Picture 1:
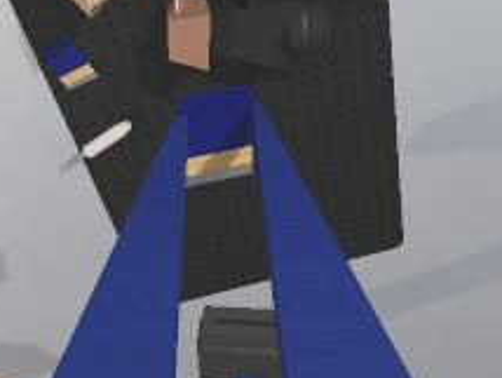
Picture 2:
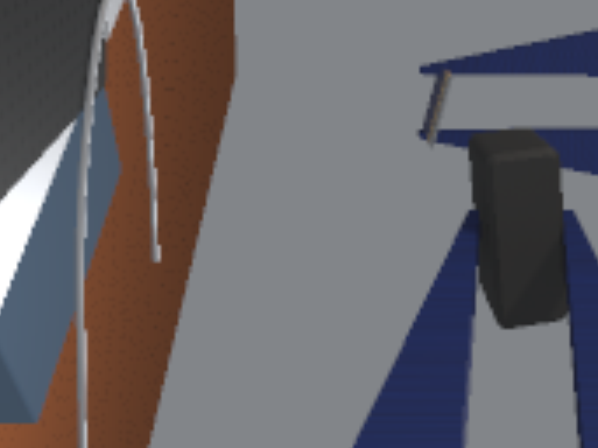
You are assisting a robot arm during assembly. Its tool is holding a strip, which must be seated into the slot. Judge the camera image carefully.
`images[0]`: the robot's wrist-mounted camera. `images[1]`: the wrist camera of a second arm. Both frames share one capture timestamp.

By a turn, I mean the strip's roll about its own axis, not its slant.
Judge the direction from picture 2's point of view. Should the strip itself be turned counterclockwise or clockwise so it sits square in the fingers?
counterclockwise
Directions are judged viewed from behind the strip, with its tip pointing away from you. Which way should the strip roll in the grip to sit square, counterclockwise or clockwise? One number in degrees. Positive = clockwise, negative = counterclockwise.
+14
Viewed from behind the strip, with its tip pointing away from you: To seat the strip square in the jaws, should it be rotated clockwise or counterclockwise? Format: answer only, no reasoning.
clockwise
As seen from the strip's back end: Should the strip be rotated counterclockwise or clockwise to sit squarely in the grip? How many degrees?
clockwise, 14°
